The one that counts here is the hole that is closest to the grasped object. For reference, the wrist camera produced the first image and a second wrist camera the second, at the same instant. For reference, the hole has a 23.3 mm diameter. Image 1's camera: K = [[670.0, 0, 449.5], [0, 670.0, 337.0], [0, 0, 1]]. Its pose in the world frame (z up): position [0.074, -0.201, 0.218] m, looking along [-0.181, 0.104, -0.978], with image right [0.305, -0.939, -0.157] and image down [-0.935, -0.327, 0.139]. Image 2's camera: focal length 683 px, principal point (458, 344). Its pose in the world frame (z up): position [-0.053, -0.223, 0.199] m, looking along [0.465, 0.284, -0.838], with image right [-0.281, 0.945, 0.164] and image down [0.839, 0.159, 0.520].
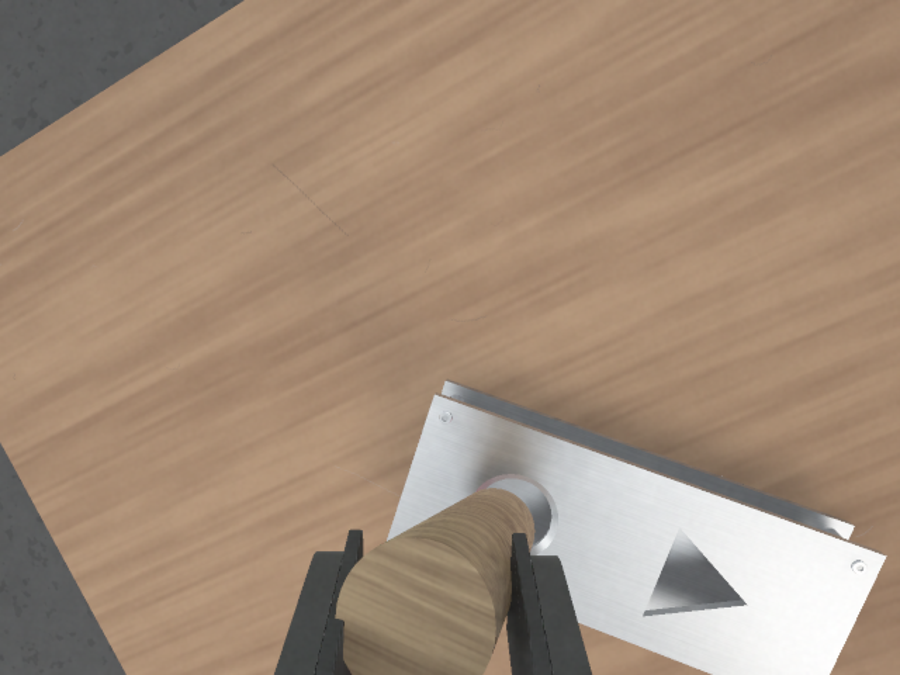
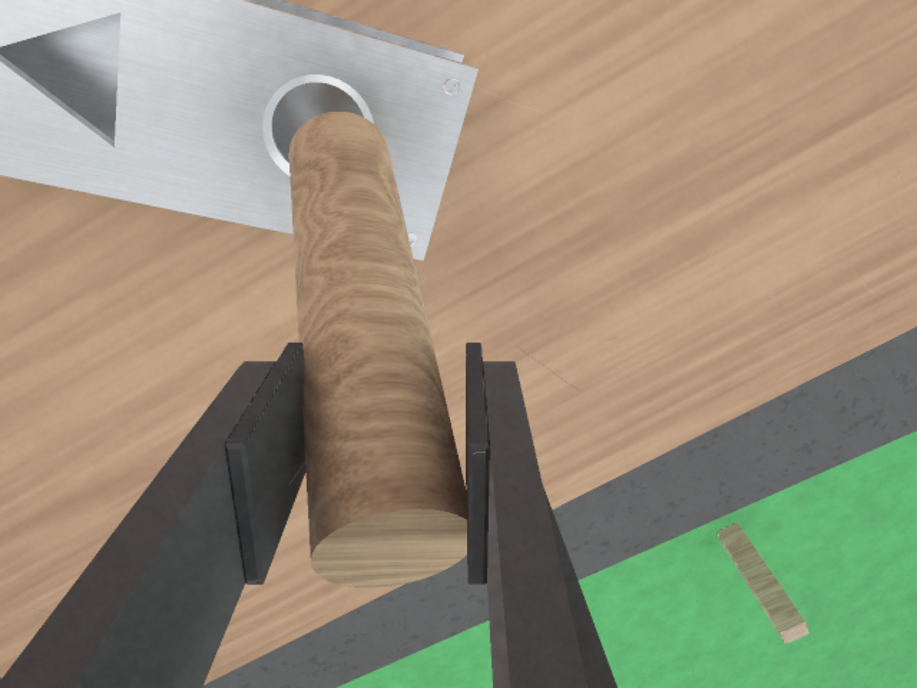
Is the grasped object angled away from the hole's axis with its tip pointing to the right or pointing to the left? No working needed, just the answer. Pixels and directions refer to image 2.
Left
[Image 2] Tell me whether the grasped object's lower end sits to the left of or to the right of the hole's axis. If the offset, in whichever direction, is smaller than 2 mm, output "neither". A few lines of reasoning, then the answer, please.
Tip at (339, 157), hole at (319, 132)
Gap along the axis ≈ 14.5 mm
Pushed straight in, it lands at (338, 140)
Its miss has a component of 18.3 px to the right
Scale that way ≈ 4.06 px/mm
Offset = 18.3 / 4.06 = 4.5 mm
Answer: Right
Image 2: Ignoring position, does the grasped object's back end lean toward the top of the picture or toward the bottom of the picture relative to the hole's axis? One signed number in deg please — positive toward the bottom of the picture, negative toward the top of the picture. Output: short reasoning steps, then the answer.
Tip at (339, 157)
50 mm back along its center line: (360, 307)
If it were straight, that would be at (345, 241)
The difference has a component of 71.5 px toward the bottom of the picture
At about 5.08 px/mm, that's 71.5 / 5.08 = 14.1 mm
Its back end leans asin(14.1 / 50) = 16° that way, so its tip points toward the top of the picture
Answer: +16
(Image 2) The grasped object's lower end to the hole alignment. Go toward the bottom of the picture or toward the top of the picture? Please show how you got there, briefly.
Tip at (339, 157), hole at (319, 132)
Gap along the axis ≈ 14.5 mm
Pushed straight in, it lands at (338, 140)
Its miss has a component of 8.3 px toward the bottom of the picture
Scale that way ≈ 4.07 px/mm
Offset = 8.3 / 4.07 = 2.0 mm
Answer: Up
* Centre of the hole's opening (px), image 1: (512, 517)
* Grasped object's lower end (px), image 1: (493, 529)
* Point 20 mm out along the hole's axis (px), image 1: (508, 546)
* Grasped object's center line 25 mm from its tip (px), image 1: (482, 543)
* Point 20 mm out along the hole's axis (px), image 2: (319, 156)
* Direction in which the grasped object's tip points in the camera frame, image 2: [-0.19, -0.73, 0.65]
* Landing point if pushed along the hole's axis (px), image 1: (498, 509)
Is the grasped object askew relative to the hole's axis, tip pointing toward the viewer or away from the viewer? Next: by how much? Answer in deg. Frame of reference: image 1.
16° away
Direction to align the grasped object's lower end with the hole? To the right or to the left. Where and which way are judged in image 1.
Right
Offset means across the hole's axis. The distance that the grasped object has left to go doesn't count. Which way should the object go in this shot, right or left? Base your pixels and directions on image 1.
It should go right.
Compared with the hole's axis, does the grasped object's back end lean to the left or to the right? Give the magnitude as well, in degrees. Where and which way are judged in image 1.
4° left
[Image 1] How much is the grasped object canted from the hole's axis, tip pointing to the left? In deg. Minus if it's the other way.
-4
